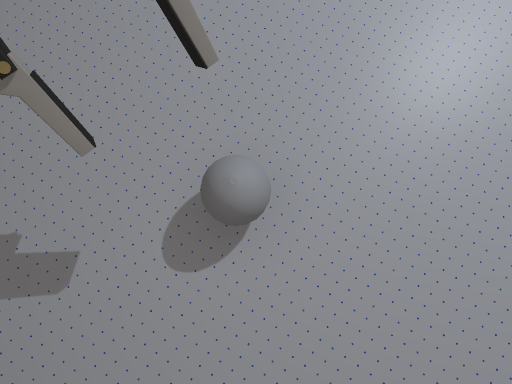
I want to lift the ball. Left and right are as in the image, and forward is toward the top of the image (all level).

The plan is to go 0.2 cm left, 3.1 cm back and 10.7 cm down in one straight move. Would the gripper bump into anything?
Yes
